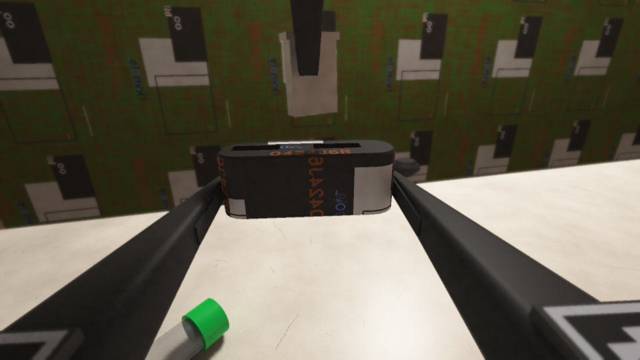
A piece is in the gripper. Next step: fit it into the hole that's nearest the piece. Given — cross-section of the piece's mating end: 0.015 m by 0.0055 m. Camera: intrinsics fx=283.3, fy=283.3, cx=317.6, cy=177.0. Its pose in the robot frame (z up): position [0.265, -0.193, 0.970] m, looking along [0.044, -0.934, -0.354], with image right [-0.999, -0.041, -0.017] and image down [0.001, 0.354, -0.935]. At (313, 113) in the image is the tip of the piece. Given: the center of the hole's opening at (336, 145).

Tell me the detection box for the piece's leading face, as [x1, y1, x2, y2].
[287, 110, 338, 117]
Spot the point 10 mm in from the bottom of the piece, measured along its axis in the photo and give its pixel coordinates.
(311, 80)
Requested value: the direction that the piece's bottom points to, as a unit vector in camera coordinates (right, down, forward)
[0.04, 0.93, 0.36]
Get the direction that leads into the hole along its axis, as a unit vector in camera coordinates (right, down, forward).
[0.02, 0.94, 0.35]
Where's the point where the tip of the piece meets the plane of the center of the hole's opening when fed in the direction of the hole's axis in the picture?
(313, 146)
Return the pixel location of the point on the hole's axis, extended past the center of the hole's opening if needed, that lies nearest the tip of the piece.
(337, 113)
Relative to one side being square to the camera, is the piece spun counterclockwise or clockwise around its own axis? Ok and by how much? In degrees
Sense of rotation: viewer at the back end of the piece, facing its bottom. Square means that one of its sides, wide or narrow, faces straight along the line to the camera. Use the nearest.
Counterclockwise, 24.4°
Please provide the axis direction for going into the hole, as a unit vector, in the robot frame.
[0.00, 0.00, -1.00]
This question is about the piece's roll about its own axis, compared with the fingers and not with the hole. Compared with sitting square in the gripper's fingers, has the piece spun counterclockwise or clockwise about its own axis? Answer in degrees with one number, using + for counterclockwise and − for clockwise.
23.2
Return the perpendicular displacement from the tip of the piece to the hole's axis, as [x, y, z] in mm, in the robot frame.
[-7.6, -0.6, 0.0]
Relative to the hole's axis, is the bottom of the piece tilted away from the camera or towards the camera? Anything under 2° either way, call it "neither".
neither
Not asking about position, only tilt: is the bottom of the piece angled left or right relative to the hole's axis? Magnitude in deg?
Right, 1.3°
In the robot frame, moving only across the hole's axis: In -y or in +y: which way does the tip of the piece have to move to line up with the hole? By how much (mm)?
-y, 0.6 mm
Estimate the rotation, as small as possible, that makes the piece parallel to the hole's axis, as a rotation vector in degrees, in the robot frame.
[0, -1, 0]
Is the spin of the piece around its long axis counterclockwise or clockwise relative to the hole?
Counterclockwise
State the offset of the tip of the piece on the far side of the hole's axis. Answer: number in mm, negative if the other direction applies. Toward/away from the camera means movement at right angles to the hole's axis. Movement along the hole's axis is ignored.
-0.5
